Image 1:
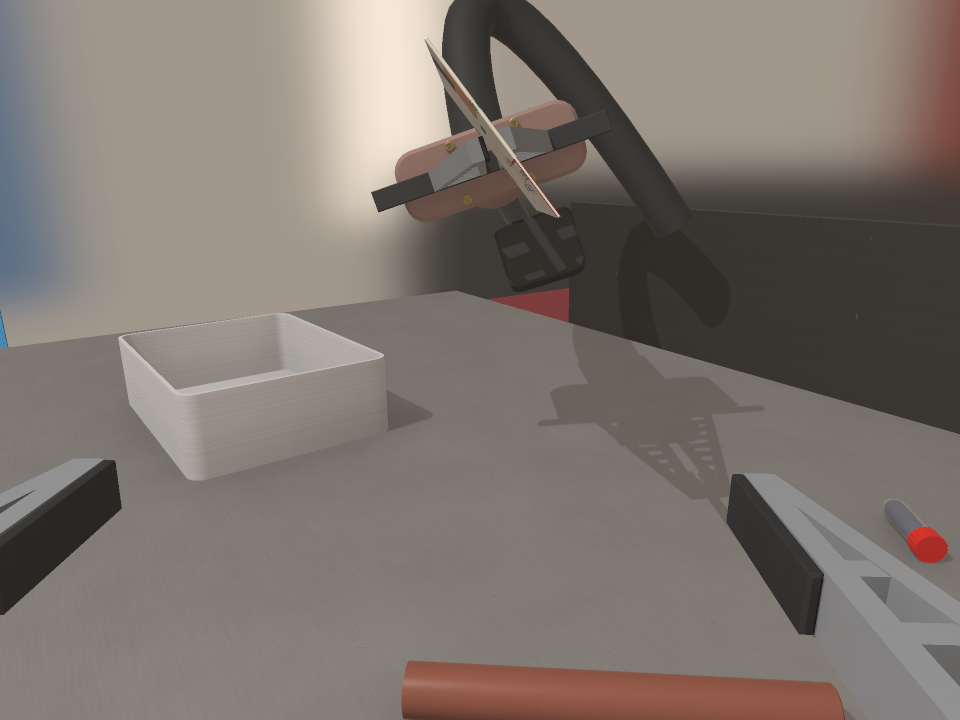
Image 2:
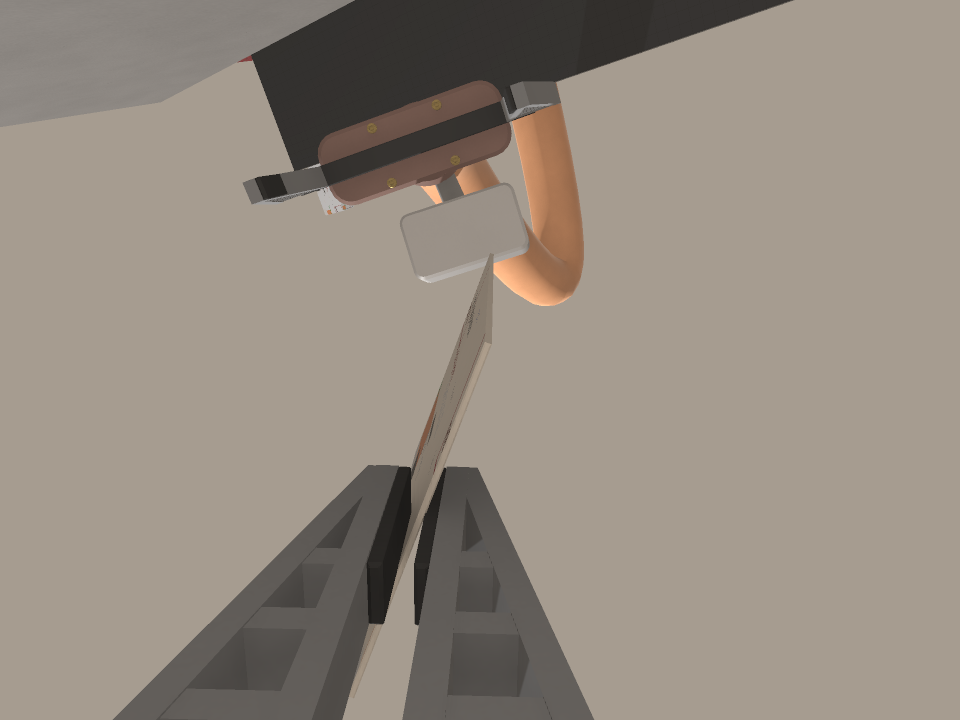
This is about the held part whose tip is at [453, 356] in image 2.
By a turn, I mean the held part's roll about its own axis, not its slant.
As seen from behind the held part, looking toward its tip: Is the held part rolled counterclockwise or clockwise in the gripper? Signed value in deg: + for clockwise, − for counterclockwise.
20

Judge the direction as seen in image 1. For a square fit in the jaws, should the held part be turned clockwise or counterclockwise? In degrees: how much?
Clockwise, 20 degrees

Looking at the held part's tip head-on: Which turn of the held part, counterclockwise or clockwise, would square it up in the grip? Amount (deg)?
Clockwise, 20 degrees

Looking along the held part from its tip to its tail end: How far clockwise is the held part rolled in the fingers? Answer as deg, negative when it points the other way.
-20
